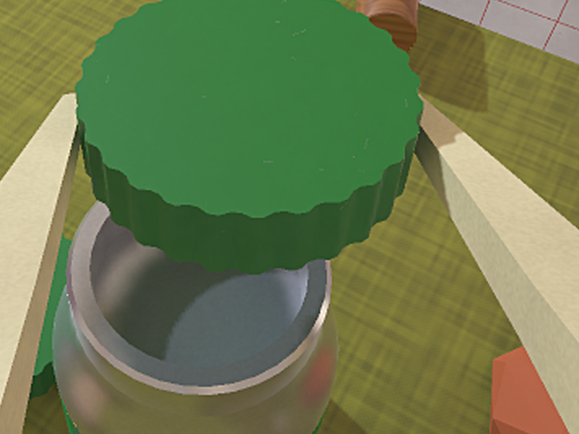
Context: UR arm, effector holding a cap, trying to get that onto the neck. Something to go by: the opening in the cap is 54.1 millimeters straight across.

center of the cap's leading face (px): (244, 140)
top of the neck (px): (198, 263)
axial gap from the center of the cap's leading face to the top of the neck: 27.2 mm
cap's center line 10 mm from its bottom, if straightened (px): (248, 104)
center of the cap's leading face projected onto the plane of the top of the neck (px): (235, 222)
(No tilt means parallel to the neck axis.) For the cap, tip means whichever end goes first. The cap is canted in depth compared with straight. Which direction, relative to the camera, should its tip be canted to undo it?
Away from the camera
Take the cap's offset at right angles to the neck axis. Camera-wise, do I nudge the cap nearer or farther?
nearer
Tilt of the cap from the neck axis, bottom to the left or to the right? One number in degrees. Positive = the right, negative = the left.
3
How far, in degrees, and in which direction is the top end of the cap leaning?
3° to the left
